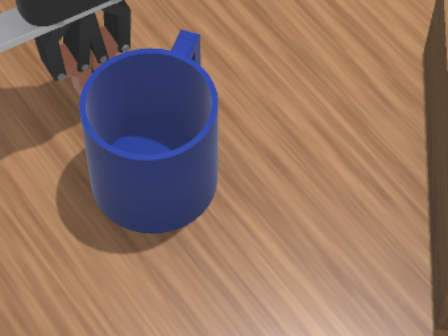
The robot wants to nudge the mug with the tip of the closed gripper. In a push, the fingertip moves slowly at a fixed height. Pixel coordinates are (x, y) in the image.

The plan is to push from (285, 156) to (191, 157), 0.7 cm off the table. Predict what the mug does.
It slides along with almost no turn.
